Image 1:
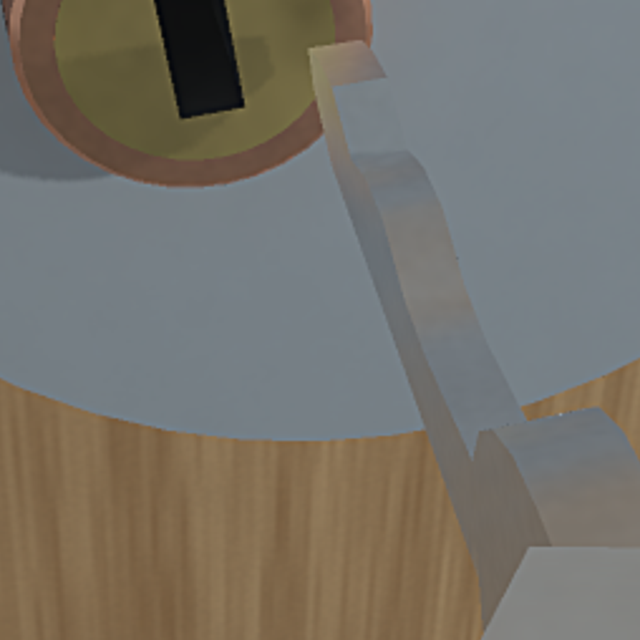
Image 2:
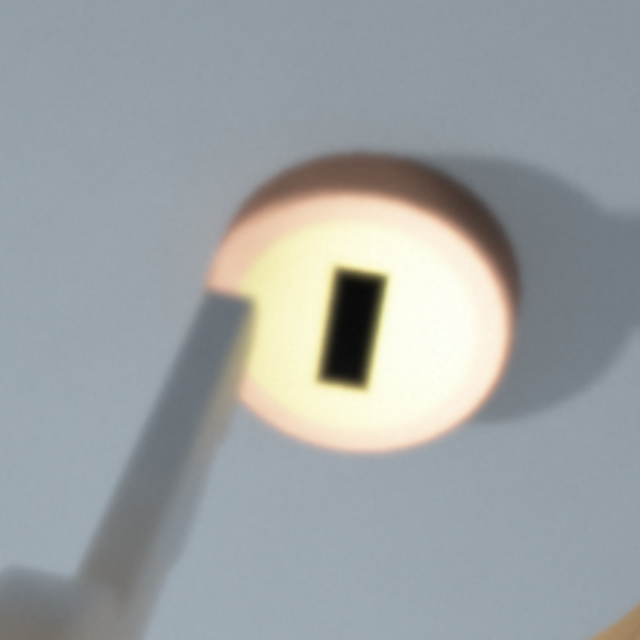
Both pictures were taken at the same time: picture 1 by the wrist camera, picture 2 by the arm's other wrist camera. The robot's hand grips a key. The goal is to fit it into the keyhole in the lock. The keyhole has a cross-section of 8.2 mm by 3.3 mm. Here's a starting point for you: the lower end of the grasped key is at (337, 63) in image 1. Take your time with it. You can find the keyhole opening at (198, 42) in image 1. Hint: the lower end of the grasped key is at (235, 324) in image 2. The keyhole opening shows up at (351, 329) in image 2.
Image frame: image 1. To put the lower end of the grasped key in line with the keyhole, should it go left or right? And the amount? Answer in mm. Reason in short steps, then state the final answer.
Tip at (337, 63), keyhole at (198, 42)
Gap along the axis ≈ 2.8 mm
Pushed straight in, it lands at (325, 35)
Its miss has a component of 122.7 px right
Scale that way ≈ 20.41 px/mm
Offset = 122.7 / 20.41 = 6.0 mm
=> Left, 6.0 mm

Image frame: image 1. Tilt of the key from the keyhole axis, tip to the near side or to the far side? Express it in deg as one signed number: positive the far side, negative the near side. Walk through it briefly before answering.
Tip at (337, 63)
30 mm back along its center line: (499, 488)
If it were straight, that would be at (496, 464)
The difference has a component of 24.3 px to the far side
At about 18.3 px/mm, that's 24.3 / 18.3 = 1.3 mm
Its tail end leans asin(1.3 / 30) = 2° that way, so its tip points to the near side
=> -2

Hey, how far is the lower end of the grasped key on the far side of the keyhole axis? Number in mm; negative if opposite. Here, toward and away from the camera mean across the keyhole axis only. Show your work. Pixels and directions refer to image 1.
Image 1: tip at (337, 63), keyhole at (198, 42)
Image 2: tip at (235, 324), keyhole at (351, 329)
Let g be the gap along the axis, d the offset away from image 1's camera, and s the offset to the right in image 1
s ≈ 6.0 mm
In image 1 it looks 2.6 mm out along the axis: 0.51 g + 0.86 d - 0.05 s = 2.6
In image 2 it looks 1.4 mm out along the axis: 0.55 g - 0.81 d + 0.21 s = 1.4
Solving: g = 2.8 mm, d = 1.7 mm
=> 1.7

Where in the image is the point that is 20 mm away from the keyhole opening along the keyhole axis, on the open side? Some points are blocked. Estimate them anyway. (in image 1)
(272, 283)

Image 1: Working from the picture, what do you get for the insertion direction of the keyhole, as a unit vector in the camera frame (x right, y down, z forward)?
[-0.32, -0.65, 0.68]

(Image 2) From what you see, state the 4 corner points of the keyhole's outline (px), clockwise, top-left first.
(332, 262), (392, 272), (369, 394), (313, 383)

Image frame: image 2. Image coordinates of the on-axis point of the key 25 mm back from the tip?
(120, 595)

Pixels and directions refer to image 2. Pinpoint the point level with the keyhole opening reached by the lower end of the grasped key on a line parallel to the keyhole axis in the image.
(245, 298)

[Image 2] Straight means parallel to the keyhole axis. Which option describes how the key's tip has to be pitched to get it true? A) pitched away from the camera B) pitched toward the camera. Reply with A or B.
B
